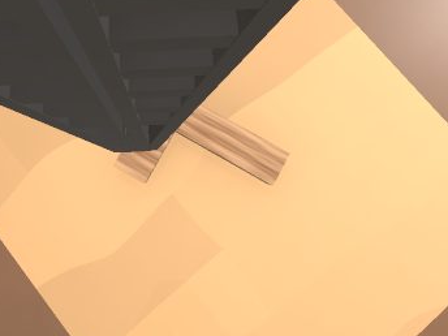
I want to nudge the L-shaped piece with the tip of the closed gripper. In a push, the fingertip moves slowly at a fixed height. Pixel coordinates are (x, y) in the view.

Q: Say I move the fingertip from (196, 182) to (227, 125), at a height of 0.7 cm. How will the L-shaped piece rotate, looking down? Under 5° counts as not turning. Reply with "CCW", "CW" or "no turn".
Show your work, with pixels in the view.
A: In the view, it goes mostly up.
The center of mass is at (194, 137).
The push's line passes right of the center of mass.
Pushing up, right of the center of mass, turns it counterclockwise.
Answer: CCW
